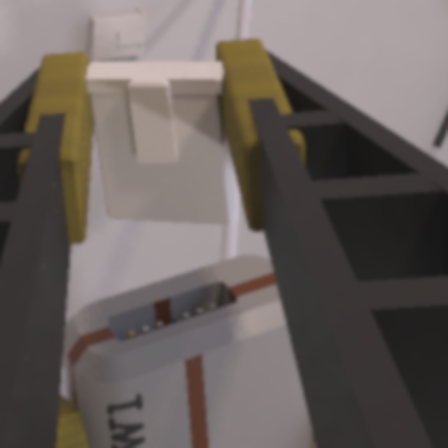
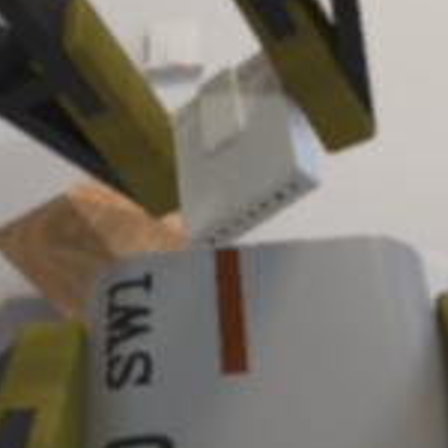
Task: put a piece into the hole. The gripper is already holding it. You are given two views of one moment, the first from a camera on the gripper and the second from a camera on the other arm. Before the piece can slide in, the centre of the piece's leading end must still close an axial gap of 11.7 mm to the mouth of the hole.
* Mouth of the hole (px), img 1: [172, 309]
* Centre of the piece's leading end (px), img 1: [171, 213]
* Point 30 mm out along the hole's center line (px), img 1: [155, 103]
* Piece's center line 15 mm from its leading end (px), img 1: [158, 114]
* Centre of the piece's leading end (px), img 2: [251, 214]
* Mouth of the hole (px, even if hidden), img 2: [233, 275]
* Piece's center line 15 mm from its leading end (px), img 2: [237, 124]
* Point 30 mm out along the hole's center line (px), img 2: [219, 86]
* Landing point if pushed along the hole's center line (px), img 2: [259, 296]
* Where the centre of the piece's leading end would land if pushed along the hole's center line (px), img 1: [177, 289]

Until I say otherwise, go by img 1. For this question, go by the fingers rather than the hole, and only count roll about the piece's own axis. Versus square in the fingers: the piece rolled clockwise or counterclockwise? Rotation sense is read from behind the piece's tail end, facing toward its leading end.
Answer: Clockwise

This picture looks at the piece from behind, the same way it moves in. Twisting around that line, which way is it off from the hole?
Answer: Clockwise.

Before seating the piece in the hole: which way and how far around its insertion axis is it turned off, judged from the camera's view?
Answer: clockwise 37°

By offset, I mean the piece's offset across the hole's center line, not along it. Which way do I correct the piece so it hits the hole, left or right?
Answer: left

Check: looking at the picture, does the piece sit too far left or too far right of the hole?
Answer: Too far right

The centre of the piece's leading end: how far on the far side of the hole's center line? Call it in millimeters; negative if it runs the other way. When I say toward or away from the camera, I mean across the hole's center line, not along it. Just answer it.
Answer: 4.3

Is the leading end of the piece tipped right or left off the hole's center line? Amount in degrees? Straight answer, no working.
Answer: 2° right
